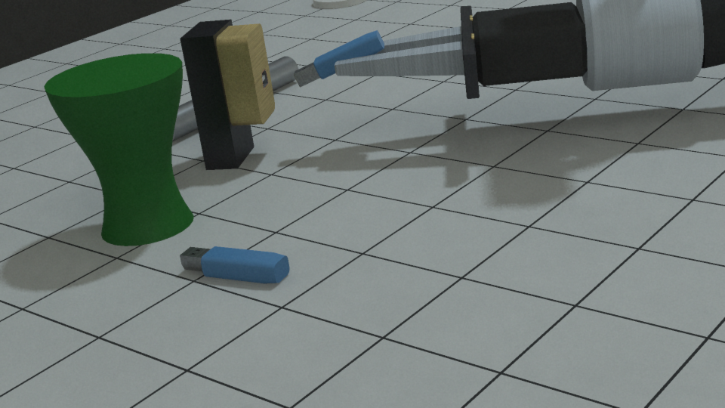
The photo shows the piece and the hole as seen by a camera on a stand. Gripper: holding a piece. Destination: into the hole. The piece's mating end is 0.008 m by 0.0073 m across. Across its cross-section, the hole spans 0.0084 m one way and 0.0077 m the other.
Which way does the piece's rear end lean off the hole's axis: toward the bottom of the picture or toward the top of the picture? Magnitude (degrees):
21° up
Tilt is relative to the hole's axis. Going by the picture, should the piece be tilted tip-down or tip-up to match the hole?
tip-up
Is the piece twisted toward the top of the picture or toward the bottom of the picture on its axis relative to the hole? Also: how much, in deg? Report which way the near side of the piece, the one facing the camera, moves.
Can't tell exactly from this view: somewhere between 18° up and 11° down. A closer look or another angle would help.
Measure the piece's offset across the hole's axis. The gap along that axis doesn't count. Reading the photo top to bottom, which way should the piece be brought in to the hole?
Toward the top
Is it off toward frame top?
No
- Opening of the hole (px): [264, 78]
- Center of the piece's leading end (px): [297, 78]
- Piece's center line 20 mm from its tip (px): [332, 62]
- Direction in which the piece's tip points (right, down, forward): [-0.89, 0.40, 0.21]
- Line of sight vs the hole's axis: 72°
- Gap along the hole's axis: 17.5 mm
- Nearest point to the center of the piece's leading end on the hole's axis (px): [297, 76]
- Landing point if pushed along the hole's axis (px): [264, 81]
